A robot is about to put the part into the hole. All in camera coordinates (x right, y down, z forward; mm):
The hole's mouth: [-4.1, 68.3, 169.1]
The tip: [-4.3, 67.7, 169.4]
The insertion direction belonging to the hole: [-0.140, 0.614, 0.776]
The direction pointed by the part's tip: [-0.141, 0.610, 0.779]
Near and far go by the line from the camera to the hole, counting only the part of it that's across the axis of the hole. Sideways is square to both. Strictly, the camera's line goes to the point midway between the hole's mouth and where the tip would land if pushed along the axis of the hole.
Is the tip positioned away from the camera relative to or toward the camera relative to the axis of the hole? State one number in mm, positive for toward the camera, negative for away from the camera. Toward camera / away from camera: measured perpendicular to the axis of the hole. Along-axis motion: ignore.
-1
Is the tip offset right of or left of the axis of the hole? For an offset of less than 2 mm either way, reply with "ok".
ok
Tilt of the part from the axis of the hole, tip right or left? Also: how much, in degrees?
0 degrees
